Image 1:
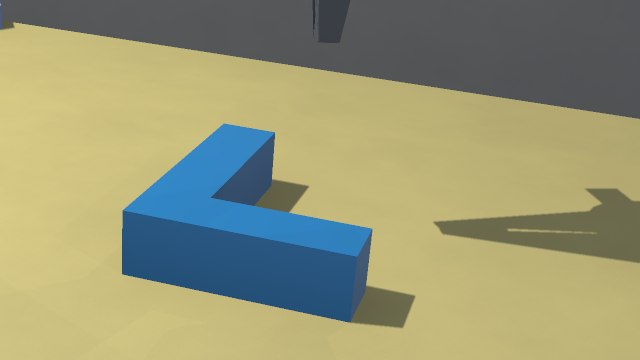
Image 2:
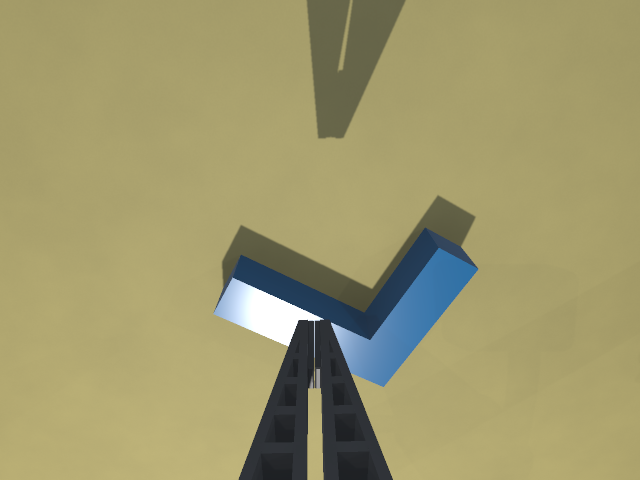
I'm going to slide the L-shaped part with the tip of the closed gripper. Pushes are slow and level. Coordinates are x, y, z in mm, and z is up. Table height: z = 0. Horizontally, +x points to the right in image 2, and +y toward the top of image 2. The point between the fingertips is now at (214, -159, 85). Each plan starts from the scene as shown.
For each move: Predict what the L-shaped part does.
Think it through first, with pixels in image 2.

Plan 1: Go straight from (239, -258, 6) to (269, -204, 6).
Center of mass: (351, 311)
Path: (351, 378) to (402, 310)
Looking along the push, its line passes 31 mm right of the center of mass.
Pushing on the right turns it counterclockwise.
Answer: It slides, and turns counterclockwise by about 35° (seen from above).

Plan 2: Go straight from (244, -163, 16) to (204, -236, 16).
Center of mass: (351, 311)
Path: (368, 257) to (297, 362)
Looking along the push, its line passes 11 mm right of the center of mass.
Pushing on the right turns it counterclockwise.
Answer: It slides, and turns counterclockwise by about 30° (seen from above).

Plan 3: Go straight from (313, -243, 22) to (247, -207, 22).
Center of mass: (351, 311)
Path: (472, 377) to (371, 330)
Looking along the push, its line passes 1 mm left of the center of mass.
That leaves almost no lever to turn it.
Answer: It slides along with almost no turn.
